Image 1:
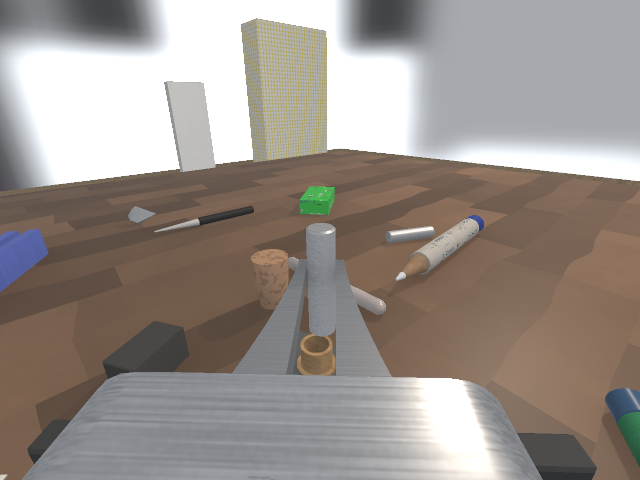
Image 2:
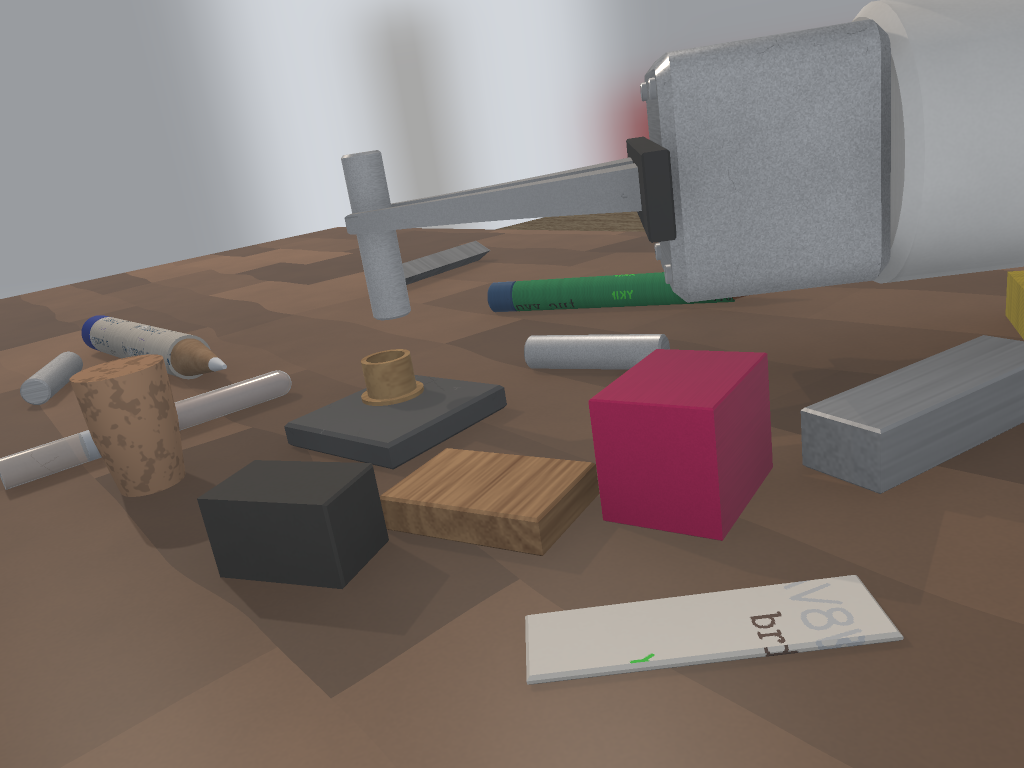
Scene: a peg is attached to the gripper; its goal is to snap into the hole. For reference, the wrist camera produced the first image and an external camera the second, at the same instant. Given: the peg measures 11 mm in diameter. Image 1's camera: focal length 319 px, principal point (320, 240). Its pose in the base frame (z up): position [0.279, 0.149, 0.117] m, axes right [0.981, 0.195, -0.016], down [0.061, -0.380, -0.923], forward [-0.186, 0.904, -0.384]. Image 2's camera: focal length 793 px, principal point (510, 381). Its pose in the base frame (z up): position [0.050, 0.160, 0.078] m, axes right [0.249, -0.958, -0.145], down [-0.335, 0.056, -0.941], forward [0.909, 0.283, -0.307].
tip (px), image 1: (322, 329)
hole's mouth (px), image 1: (316, 344)
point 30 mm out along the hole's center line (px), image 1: (315, 286)
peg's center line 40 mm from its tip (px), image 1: (320, 242)
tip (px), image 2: (392, 315)
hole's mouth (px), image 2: (385, 356)
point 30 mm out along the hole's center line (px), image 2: (364, 255)
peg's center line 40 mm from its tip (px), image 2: (365, 175)
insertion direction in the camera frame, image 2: [0.15, 0.94, 0.31]
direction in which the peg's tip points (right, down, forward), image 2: [0.15, 0.94, 0.31]
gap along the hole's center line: 11 mm
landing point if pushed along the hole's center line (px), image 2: (399, 352)
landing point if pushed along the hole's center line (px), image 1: (322, 349)

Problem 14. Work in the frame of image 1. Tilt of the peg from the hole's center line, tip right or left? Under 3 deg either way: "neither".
neither

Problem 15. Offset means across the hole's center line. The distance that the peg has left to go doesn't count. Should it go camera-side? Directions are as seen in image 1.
No.

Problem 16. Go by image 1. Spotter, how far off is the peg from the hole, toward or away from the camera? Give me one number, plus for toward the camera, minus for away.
+4 mm
